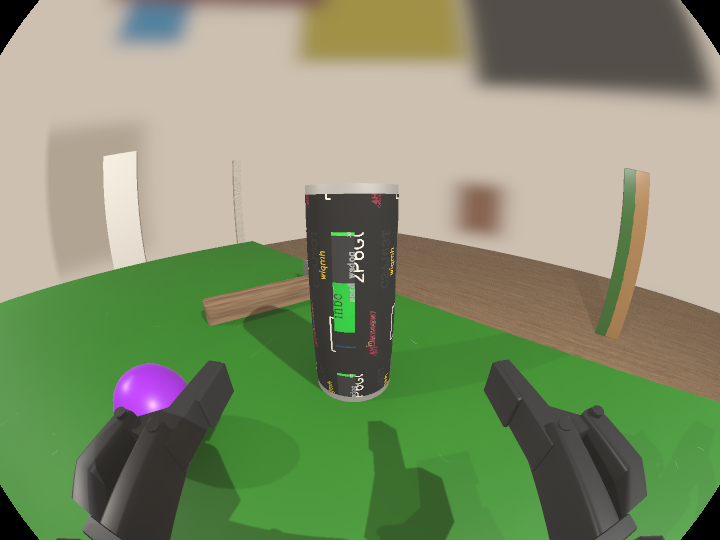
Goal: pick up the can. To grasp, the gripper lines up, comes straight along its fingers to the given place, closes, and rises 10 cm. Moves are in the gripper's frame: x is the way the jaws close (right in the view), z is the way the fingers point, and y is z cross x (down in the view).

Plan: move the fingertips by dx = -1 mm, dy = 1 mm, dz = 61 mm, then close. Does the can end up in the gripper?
No.
